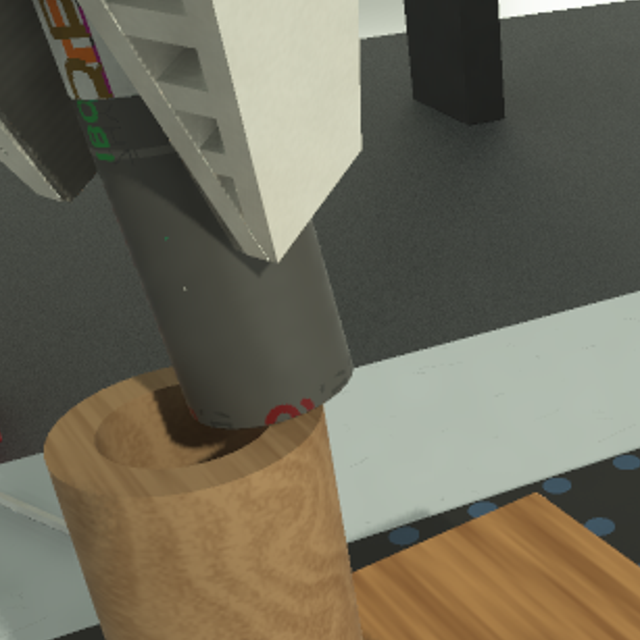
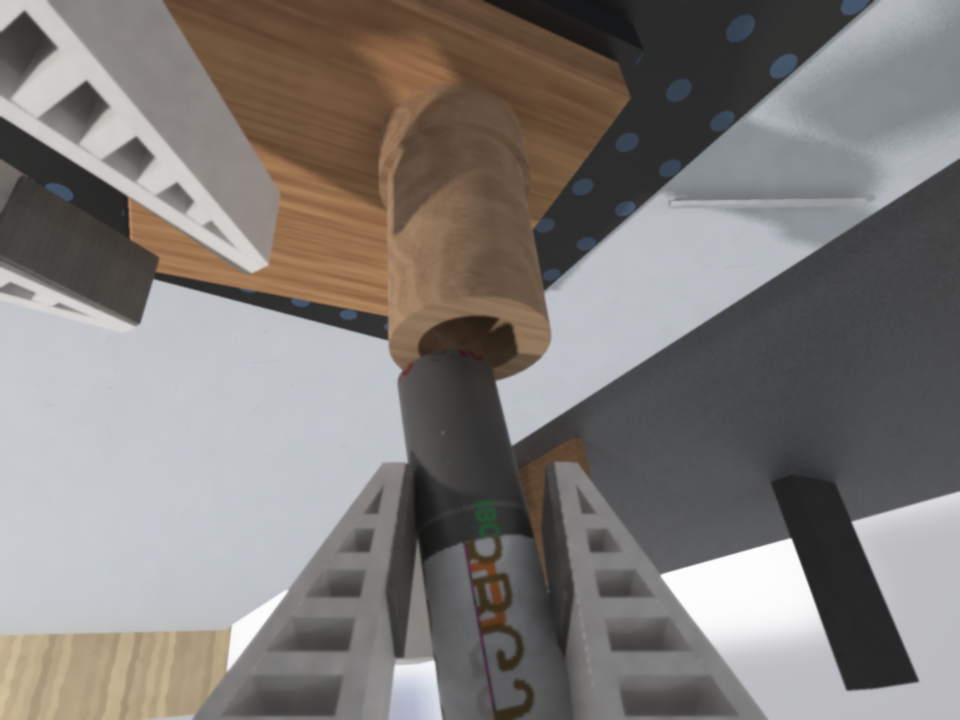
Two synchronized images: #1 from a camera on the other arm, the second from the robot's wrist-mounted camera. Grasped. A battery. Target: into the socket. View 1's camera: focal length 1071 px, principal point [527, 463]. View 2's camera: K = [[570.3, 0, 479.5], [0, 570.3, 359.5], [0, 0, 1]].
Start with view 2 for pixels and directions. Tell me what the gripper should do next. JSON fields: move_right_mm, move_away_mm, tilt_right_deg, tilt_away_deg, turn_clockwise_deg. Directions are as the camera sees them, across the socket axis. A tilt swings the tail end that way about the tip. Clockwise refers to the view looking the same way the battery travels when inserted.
{"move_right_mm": 6.0, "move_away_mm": -9.6, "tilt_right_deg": -6, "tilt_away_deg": 3, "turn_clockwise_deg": 0}
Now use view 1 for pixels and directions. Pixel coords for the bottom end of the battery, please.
[272, 388]
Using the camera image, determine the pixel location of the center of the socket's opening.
[186, 421]
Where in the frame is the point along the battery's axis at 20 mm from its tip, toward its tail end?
[223, 239]
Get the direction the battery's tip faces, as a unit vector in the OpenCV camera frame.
[0.16, 0.83, 0.53]
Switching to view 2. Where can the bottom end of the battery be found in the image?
[445, 376]
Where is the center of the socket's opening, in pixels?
[470, 346]
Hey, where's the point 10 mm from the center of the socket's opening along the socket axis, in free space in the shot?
[475, 389]
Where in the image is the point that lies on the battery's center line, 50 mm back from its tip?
[491, 620]
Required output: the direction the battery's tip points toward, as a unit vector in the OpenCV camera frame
[-0.19, -0.81, 0.55]
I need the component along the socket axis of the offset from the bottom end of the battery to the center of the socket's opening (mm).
1 mm
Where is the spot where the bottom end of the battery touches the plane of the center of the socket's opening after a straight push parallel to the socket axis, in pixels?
[444, 371]
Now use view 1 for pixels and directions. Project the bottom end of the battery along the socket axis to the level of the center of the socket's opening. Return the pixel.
[274, 396]
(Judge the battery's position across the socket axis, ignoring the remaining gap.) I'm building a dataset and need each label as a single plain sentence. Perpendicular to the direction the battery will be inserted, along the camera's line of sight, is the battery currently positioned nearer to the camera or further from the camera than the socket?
It is positioned further from the camera.
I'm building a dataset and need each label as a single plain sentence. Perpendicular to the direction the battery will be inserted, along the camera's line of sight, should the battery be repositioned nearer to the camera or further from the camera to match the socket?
It should be repositioned nearer to the camera.
